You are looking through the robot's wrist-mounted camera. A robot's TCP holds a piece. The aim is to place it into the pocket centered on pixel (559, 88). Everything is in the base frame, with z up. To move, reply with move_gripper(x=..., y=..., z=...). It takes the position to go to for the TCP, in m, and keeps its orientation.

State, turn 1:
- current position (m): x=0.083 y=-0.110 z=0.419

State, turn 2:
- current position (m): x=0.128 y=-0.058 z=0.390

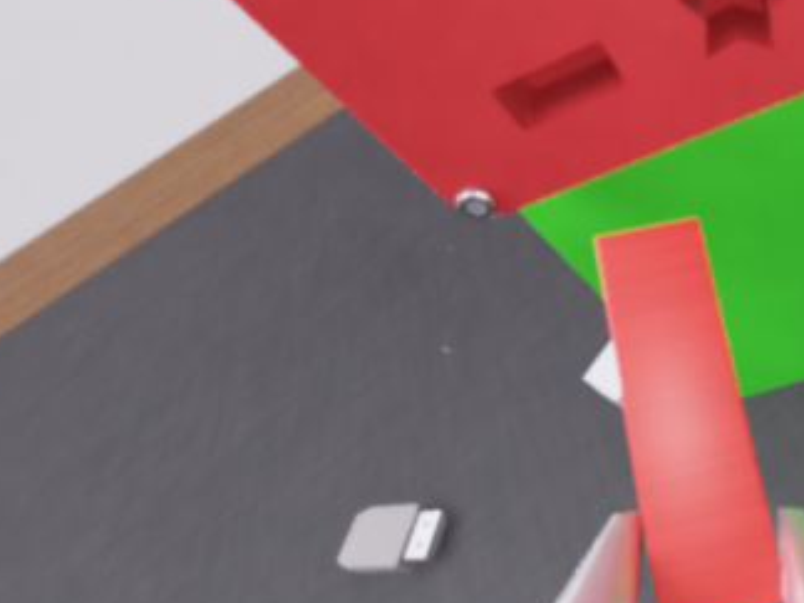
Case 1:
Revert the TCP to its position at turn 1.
move_gripper(x=0.083, y=-0.110, z=0.419)
